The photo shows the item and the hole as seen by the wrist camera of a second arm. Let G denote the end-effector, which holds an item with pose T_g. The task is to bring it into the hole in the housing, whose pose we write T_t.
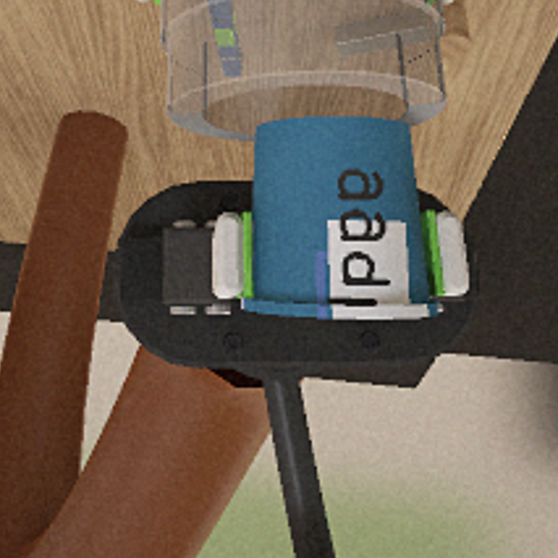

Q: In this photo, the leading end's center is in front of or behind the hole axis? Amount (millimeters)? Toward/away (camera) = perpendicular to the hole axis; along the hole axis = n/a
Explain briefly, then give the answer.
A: Leading end at (331, 129), hole at (303, 114)
Gap along the axis ≈ 2.1 mm
Pushed straight in, it lands at (330, 118)
Its miss has a component of 5.7 px away from the viewer
Scale that way ≈ 1.25 px/mm
Offset = 5.7 / 1.25 = 4.6 mm
Answer: Behind, 4.6 mm
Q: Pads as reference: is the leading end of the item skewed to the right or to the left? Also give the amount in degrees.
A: Right, 1°
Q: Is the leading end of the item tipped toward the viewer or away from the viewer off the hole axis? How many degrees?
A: Toward, 4°
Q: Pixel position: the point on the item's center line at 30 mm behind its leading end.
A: (337, 290)
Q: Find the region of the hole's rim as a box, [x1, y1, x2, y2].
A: [203, 85, 408, 136]
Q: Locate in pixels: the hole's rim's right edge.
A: (407, 109)
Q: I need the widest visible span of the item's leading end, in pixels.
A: 154 px
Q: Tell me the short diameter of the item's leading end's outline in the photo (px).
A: 24 px
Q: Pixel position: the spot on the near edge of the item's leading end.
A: (331, 116)
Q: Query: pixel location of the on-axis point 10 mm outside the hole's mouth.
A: (306, 166)
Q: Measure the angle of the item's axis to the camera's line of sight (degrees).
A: 81°
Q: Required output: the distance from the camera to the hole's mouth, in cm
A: 14.1 cm
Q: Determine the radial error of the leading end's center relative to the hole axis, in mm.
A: 6.9 mm
